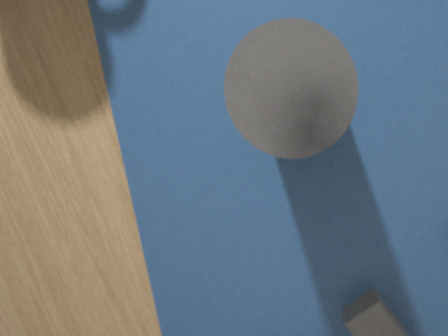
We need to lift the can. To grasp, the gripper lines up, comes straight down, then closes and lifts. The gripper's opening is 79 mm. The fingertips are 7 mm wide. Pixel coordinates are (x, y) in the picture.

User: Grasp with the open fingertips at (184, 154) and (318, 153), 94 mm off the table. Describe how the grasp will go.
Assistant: A finger hits the can on the way in.
